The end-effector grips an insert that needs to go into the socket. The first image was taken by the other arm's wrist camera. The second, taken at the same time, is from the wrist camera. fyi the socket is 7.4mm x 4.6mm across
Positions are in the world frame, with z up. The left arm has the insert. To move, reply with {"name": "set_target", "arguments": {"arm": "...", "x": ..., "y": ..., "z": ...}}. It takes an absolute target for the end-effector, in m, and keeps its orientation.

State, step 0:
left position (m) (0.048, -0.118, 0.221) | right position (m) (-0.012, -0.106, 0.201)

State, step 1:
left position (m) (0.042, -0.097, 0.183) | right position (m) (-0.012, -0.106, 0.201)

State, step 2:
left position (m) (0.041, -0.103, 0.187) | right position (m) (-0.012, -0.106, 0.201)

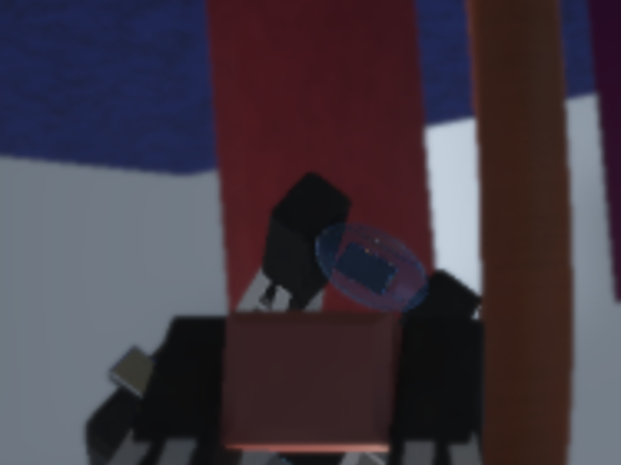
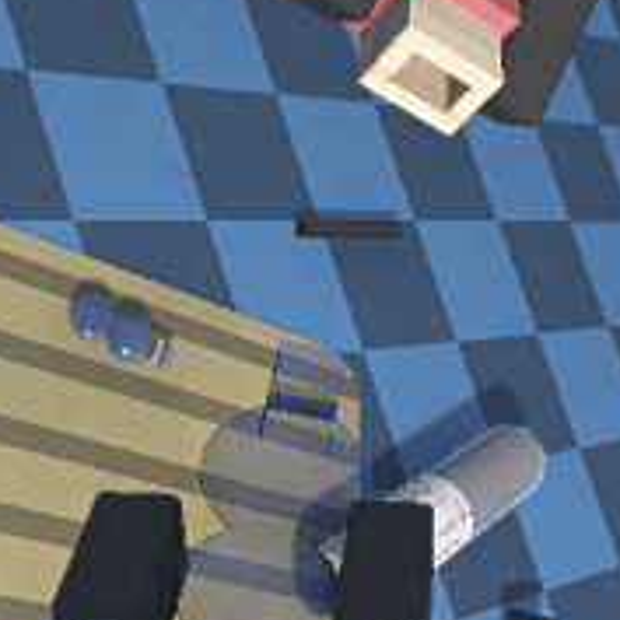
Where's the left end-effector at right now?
(0.041, -0.103, 0.187)
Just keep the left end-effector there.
{"name": "set_target", "arguments": {"arm": "left", "x": 0.041, "y": -0.103, "z": 0.187}}
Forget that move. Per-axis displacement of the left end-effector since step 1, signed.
(-0.001, -0.006, 0.004)
